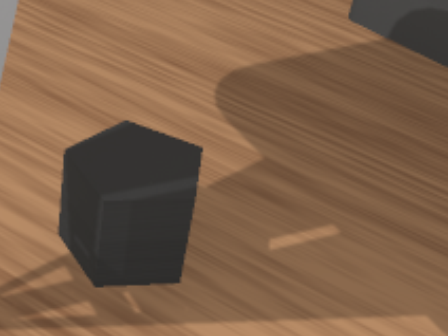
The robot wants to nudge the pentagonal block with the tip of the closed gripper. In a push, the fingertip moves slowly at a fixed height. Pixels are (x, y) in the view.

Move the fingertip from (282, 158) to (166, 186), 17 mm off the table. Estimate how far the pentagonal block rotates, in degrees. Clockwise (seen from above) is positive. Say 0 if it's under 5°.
0
